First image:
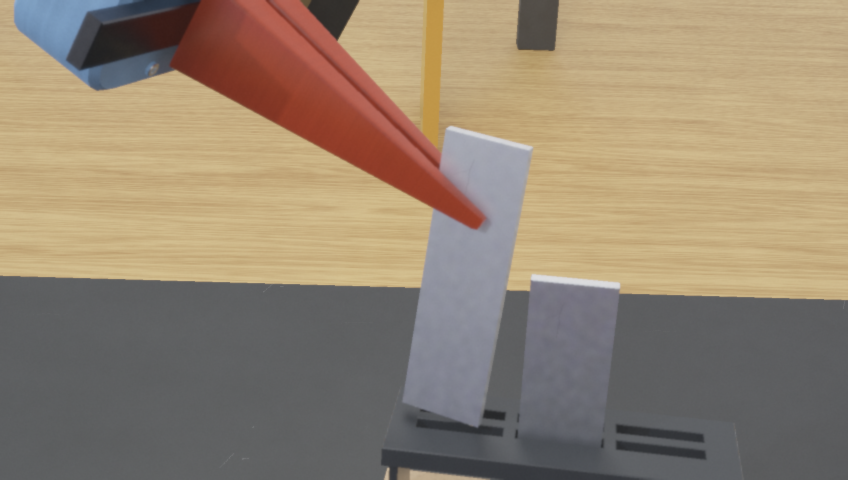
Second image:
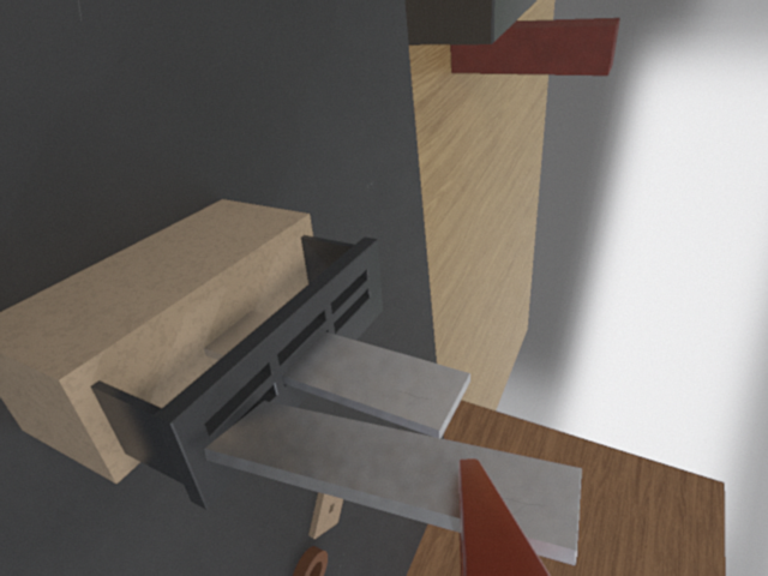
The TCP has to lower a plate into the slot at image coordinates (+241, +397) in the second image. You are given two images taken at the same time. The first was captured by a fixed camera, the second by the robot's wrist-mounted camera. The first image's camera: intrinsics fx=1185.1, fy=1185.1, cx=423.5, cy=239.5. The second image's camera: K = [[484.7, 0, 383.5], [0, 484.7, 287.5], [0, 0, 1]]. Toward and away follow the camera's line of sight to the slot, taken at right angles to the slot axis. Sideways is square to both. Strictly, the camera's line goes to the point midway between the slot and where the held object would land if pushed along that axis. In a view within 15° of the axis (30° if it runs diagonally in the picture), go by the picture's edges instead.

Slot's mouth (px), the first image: x=462, y=411
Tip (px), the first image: x=441, y=412
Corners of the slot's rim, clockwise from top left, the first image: x=421, y=402, x=505, y=411, x=504, y=420, x=419, y=410
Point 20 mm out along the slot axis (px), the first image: x=465, y=360
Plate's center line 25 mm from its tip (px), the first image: x=453, y=346
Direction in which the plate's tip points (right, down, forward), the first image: [-0.15, 0.92, 0.37]
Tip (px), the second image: x=237, y=428
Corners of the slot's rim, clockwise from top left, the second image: x=205, y=423, x=269, y=362, x=272, y=374, x=209, y=436
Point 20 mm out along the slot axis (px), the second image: x=293, y=417
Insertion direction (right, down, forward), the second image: [-0.88, -0.20, 0.42]
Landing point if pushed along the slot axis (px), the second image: x=231, y=425
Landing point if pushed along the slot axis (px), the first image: x=441, y=418

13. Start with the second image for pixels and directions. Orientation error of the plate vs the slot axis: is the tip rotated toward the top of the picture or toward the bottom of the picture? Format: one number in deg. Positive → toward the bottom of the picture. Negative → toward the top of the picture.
7.2

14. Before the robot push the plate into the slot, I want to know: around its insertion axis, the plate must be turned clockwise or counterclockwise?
Counterclockwise

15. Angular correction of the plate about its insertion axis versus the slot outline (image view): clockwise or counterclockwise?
counterclockwise

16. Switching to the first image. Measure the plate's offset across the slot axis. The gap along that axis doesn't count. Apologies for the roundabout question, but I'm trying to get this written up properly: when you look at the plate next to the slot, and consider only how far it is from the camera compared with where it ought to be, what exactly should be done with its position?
Move it farther from the camera

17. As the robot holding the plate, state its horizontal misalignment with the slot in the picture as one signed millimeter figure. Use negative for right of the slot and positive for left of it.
+7.1 mm

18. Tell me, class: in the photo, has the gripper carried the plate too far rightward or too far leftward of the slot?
It has carried it too far leftward.
